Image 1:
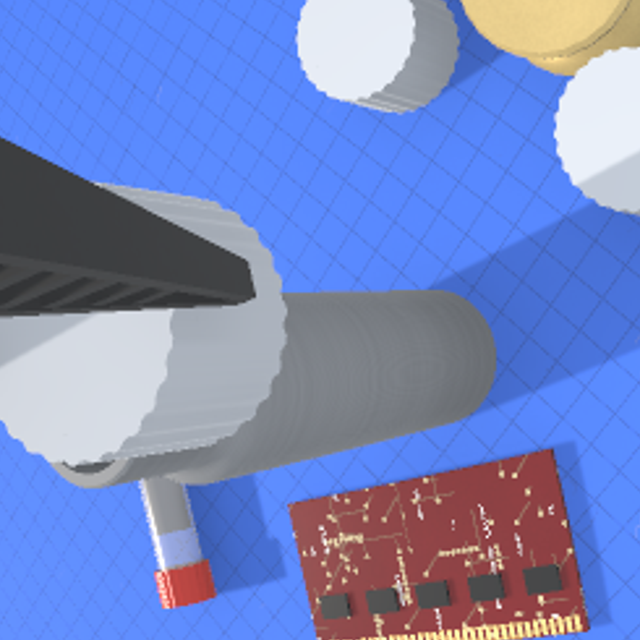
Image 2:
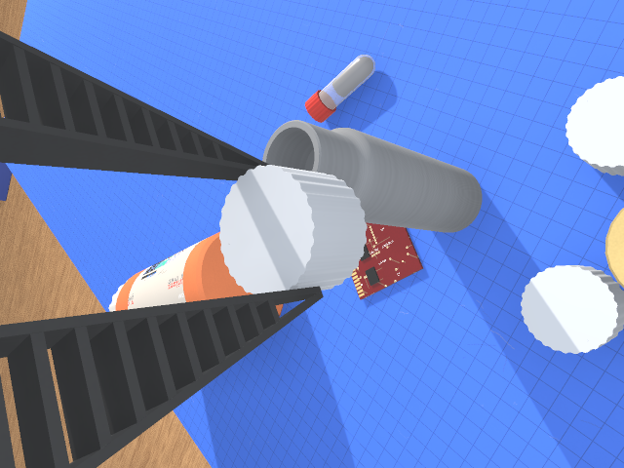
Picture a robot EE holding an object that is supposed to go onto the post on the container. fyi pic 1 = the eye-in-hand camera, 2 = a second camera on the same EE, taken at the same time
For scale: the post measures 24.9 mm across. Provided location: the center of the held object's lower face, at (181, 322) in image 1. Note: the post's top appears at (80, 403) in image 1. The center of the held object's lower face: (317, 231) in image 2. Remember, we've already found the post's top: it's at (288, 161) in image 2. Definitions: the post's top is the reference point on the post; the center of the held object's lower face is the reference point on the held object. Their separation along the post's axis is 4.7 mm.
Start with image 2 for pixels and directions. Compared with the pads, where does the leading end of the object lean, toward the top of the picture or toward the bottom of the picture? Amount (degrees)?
0°

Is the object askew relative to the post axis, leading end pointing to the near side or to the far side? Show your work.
If it were straight, the object would be seen about 42° from end-on
It's seen about 39° from end-on
Its rear end leans 42 - 39 = 3° to the near side, so its leading end points to the far side
Final answer: Far side

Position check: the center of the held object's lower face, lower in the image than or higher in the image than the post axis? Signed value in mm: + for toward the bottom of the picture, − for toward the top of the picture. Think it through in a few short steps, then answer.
Leading end at (317, 231), post at (288, 161)
Gap along the axis ≈ 4.7 mm
Pushed straight on, it lands at (329, 232)
Its miss has a component of 63.3 px toward the bottom of the picture
Scale that way ≈ 3.53 px/mm
Offset = 63.3 / 3.53 = 17.9 mm
Final answer: 17.9

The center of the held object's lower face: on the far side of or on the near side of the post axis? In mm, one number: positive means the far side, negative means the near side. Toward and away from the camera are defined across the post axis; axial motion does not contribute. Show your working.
Image 2: leading end at (317, 231), post at (288, 161)
Image 1: leading end at (181, 322), post at (80, 403)
Let g be the gap along the axis, d the offset away from image 2's camera, and s the offset downward in image 2
s ≈ 18.0 mm
In image 2 it looks -11.5 mm out along the axis: 0.72 g + 0.69 d - 0.06 s = -11.5
In image 1 it looks -8.3 mm across the axis (down is positive): 0.86 d + 0.5 s = -8.3
Solving: g = 4.8 mm, d = -20.1 mm
Final answer: -20.1
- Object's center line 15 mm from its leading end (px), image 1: (96, 322)
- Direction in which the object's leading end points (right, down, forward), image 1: [0.64, 0.00, 0.77]
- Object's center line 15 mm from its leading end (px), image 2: (278, 231)
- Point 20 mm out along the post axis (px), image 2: (235, 148)
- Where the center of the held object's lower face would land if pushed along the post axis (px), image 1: (206, 321)
